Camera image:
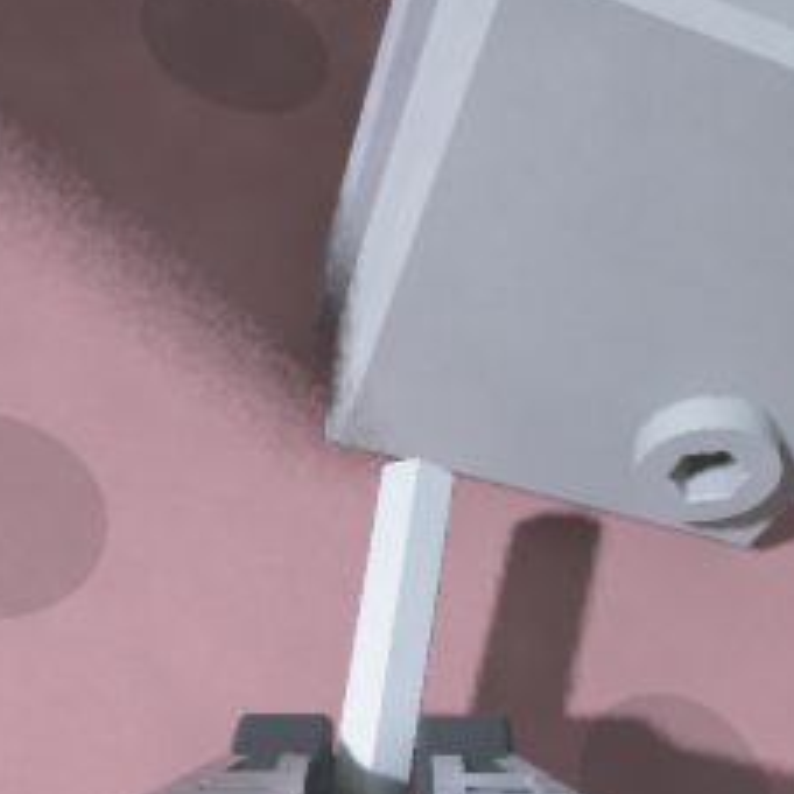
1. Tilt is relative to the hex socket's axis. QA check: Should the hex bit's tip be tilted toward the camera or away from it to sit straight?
The tip should be tilted 6° away from the camera.

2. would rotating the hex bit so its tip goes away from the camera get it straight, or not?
yes

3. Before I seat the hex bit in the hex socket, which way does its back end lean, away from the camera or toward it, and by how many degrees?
Away from the camera, by 6 degrees.

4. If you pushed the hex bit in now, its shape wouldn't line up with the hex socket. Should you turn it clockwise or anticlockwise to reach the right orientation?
Turn it clockwise.

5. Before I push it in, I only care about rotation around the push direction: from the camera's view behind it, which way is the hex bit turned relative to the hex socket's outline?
Counterclockwise

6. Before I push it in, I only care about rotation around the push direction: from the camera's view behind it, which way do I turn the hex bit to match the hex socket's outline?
Clockwise

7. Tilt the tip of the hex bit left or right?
Left

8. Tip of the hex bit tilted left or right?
Right

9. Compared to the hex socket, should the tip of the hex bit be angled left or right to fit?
Left.

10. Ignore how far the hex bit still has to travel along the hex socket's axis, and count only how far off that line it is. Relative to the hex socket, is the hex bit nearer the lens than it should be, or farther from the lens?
Nearer

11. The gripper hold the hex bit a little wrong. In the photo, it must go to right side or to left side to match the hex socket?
Right side

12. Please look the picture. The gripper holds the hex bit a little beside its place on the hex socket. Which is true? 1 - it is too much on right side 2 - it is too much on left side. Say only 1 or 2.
2

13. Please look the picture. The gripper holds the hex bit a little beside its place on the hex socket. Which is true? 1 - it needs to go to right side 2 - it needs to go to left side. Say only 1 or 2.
1
